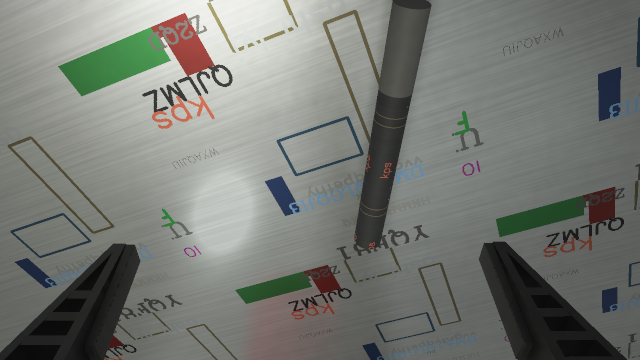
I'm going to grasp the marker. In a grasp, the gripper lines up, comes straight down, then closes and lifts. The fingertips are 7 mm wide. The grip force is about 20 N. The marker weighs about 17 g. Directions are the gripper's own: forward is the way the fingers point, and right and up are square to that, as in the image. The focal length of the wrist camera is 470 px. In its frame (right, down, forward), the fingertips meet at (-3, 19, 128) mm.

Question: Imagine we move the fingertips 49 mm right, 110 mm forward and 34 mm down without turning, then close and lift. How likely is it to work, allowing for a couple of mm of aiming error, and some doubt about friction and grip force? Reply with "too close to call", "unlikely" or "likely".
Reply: too close to call
